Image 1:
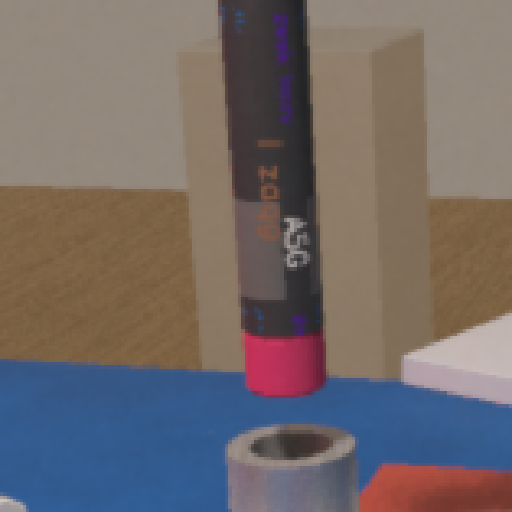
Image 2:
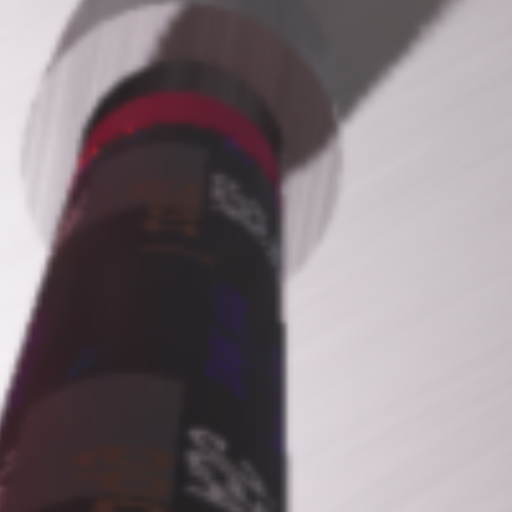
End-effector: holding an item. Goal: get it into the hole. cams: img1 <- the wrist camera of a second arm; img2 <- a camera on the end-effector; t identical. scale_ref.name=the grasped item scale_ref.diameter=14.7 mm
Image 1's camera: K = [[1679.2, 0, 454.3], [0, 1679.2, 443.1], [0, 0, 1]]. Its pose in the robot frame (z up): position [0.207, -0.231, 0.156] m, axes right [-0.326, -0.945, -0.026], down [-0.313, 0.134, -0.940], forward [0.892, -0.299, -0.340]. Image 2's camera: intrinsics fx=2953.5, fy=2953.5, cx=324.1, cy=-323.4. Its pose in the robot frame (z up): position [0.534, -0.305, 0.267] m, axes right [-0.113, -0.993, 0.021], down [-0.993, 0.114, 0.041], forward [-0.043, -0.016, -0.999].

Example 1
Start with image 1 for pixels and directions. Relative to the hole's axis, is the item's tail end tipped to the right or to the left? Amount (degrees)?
left, 0.1°
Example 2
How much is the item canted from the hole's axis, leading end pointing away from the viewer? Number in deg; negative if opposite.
0.4
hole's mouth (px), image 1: (290, 445)
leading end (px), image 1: (287, 387)
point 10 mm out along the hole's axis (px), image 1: (287, 393)
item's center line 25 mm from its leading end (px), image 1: (278, 252)
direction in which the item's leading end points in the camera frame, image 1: [0.03, 0.94, 0.35]
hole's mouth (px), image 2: (181, 162)
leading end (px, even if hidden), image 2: (177, 193)
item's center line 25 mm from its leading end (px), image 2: (164, 285)
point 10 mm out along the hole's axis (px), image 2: (177, 192)
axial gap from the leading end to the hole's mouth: 11.2 mm
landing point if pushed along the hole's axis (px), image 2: (181, 160)
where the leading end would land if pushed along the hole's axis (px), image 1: (290, 445)
